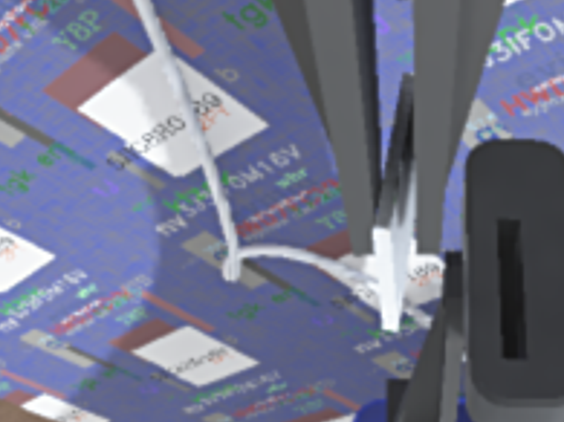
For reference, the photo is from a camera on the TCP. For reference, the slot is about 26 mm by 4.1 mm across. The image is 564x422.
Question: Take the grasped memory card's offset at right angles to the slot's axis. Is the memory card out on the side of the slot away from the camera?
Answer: No

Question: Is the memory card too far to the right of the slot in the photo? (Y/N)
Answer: N

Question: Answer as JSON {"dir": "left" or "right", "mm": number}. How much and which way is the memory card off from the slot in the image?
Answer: {"dir": "left", "mm": 17.8}

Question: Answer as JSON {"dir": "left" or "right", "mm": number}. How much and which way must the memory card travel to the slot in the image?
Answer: {"dir": "right", "mm": 17.8}

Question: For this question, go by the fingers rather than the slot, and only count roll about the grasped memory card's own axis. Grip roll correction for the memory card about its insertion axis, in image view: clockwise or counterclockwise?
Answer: counterclockwise

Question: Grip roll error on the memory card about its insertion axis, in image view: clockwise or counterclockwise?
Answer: clockwise

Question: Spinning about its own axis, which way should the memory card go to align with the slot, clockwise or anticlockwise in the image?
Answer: It should go anticlockwise.

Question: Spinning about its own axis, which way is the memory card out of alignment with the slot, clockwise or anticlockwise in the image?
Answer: It's out clockwise.

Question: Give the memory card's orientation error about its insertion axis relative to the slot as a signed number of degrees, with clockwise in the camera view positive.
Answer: 8°
